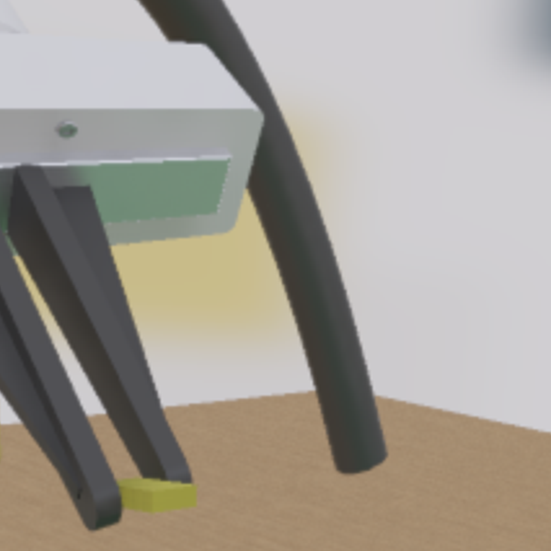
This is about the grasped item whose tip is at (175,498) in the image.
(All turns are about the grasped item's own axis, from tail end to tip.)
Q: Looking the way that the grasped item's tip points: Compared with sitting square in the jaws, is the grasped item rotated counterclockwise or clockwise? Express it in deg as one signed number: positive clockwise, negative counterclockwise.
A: -11
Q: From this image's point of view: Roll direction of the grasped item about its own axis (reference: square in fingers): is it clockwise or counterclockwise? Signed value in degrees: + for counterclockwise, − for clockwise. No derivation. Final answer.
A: -11
